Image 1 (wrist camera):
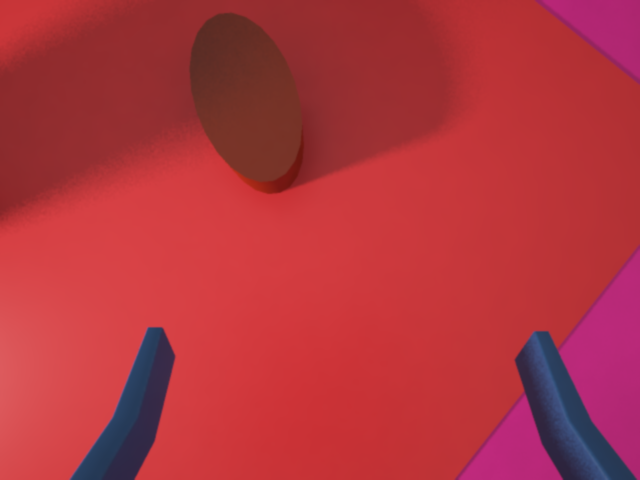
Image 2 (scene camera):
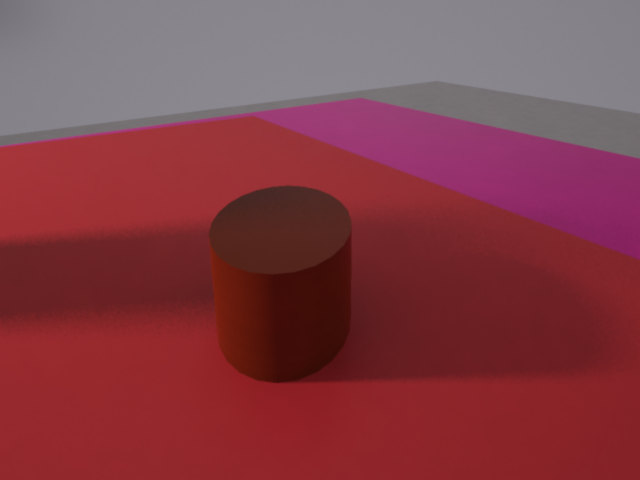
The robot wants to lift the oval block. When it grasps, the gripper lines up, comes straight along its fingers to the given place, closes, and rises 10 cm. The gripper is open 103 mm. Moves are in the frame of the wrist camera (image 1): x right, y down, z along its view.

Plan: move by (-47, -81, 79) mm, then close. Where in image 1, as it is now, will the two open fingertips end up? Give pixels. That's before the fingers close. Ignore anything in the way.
(125, 130) and (346, 134)

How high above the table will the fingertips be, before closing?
26 mm

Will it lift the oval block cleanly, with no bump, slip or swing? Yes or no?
Yes

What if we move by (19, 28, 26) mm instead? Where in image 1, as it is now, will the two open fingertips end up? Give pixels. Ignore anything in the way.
(250, 406) and (545, 409)

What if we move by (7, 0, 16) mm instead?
(207, 331) and (522, 334)

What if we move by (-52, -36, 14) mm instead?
(21, 221) and (341, 225)
